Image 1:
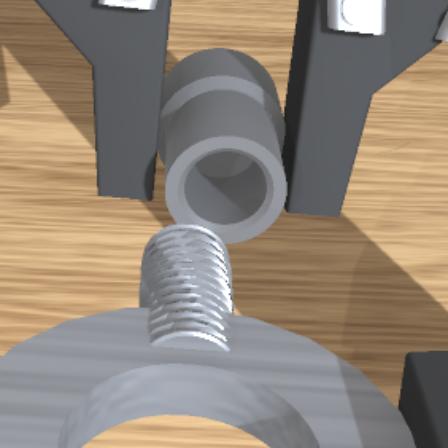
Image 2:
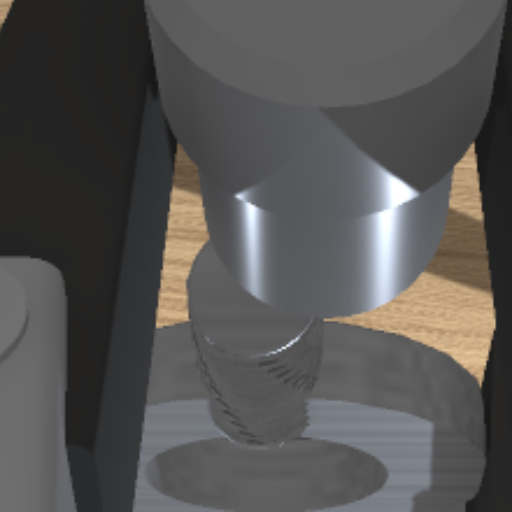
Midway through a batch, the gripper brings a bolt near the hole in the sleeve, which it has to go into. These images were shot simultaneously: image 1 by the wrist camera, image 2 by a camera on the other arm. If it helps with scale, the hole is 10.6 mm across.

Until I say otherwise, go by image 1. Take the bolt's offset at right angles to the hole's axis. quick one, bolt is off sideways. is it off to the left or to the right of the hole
to the left
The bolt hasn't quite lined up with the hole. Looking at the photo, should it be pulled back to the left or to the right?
It should be pulled back to the right.
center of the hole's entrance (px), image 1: (225, 191)
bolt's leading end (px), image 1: (185, 258)
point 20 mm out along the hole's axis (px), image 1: (234, 280)
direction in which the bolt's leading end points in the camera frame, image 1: [-0.04, -0.49, 0.87]
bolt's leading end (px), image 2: (253, 283)
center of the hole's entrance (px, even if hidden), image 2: (325, 192)
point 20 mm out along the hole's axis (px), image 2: (325, 318)
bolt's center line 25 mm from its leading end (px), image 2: (264, 407)
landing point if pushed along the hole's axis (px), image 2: (244, 182)
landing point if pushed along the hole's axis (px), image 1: (184, 192)
